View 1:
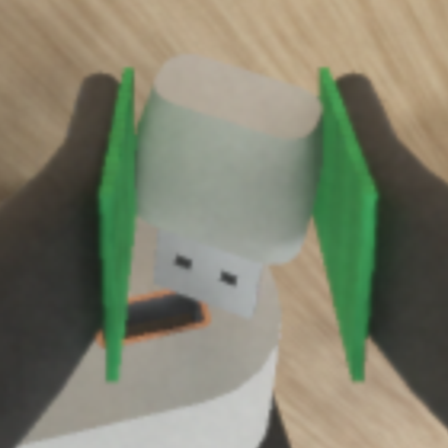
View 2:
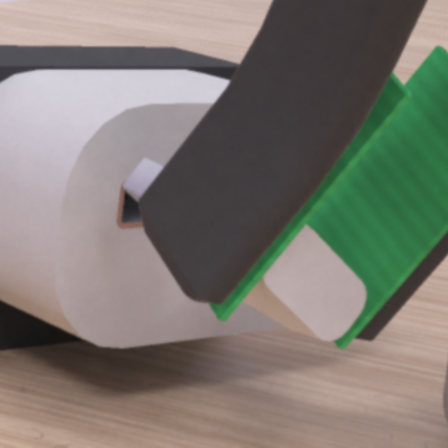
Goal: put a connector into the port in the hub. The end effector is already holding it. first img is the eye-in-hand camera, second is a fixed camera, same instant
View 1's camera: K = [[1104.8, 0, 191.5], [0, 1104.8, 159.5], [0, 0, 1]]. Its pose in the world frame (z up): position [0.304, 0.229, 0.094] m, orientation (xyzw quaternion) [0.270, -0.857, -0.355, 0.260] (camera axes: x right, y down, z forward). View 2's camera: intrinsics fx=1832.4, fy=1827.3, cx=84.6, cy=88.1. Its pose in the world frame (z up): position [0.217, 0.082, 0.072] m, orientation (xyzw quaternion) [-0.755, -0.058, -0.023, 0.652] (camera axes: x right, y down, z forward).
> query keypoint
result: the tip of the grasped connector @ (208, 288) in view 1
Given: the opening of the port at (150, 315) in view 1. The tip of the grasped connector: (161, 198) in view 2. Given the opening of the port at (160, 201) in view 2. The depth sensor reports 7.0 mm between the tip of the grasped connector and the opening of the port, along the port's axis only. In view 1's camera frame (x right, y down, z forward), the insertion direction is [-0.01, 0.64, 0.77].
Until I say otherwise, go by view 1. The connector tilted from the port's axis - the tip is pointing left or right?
Left

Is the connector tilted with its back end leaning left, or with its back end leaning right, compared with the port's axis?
Right

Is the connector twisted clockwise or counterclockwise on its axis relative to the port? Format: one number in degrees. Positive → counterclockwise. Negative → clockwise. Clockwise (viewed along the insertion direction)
-36

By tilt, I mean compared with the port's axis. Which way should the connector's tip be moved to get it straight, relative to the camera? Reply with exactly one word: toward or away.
away

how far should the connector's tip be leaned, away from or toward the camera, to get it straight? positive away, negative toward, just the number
+6°

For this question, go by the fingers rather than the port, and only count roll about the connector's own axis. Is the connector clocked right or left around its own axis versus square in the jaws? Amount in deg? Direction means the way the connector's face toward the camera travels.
Left, 21°

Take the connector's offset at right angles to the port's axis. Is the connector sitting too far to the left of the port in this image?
No

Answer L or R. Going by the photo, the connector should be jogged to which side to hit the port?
L

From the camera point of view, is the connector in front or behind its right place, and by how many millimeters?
In front, 1 mm

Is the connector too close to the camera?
Yes.
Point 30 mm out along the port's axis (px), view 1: (144, 153)
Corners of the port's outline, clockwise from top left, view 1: (95, 310), (195, 288), (206, 321), (103, 344)
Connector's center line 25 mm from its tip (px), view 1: (232, 127)
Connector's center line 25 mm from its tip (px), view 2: (290, 270)
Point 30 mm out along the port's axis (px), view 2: (335, 264)
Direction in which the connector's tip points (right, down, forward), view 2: [-0.52, -0.26, 0.81]
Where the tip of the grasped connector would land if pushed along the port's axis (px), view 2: (124, 185)
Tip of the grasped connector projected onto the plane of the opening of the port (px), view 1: (207, 320)
